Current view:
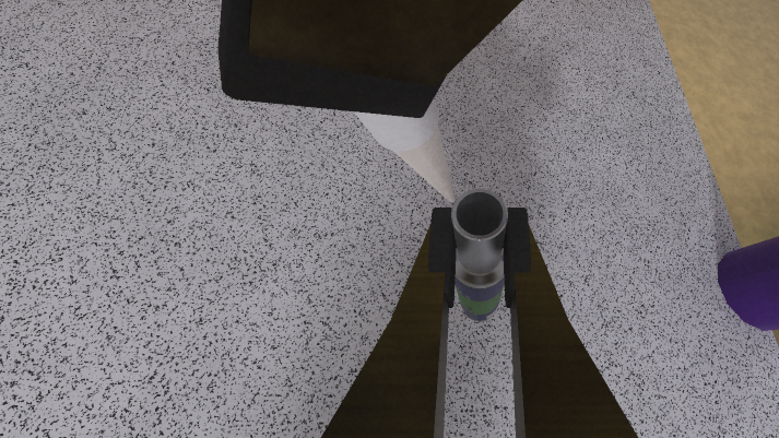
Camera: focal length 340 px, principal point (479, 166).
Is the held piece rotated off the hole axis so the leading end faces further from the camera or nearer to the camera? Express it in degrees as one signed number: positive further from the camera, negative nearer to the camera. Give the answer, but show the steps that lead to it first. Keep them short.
Leading end at (451, 198)
30 mm back along its center line: (414, 135)
If it were straight, that would be at (440, 122)
The difference has a component of 9.2 px nearer to the camera
At about 4.56 px/mm, that's 9.2 / 4.56 = 2.0 mm
Its tail end leans asin(2.0 / 30) = 4° that way, so its leading end points further from the camera
So: 4
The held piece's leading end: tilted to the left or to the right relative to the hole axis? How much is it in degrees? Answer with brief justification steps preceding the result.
Leading end at (451, 198)
30 mm back along its center line: (414, 135)
If it were straight, that would be at (440, 122)
The difference has a component of 26.6 px to the left
At about 5.81 px/mm, that's 26.6 / 5.81 = 4.6 mm
Its tail end leans asin(4.6 / 30) = 9° that way, so its leading end points to the right
So: right, 9°
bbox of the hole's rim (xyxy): [456, 192, 502, 235]
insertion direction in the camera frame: [0.00, 0.53, 0.85]
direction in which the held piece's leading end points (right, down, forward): [0.15, 0.45, 0.88]
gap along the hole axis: 8.8 mm
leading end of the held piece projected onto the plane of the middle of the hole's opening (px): (454, 213)
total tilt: 10°
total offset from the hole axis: 6.9 mm
